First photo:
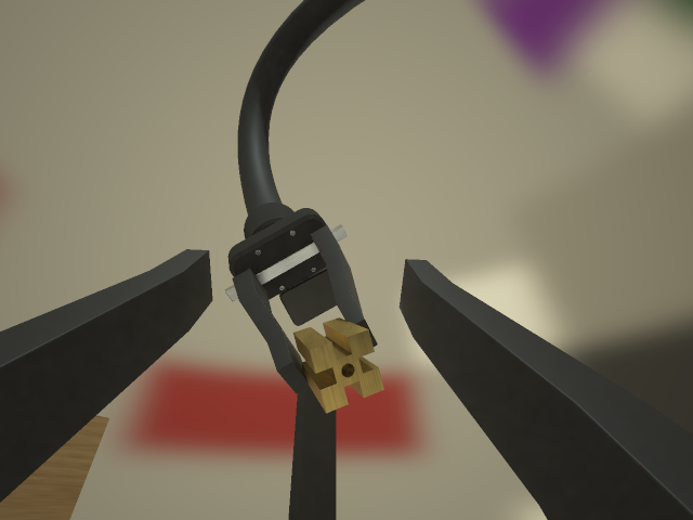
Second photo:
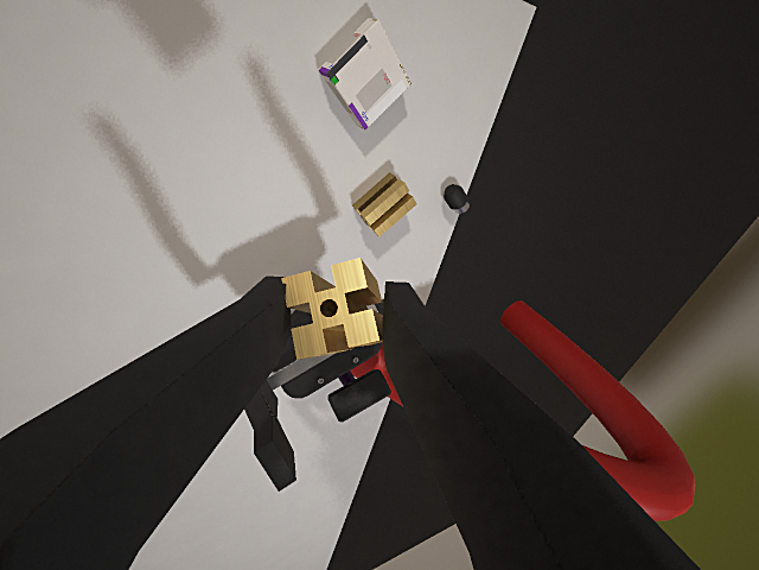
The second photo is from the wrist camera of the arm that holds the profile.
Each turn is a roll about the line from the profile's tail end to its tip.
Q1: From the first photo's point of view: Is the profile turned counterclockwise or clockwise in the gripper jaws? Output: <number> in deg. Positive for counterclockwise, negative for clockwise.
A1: -15
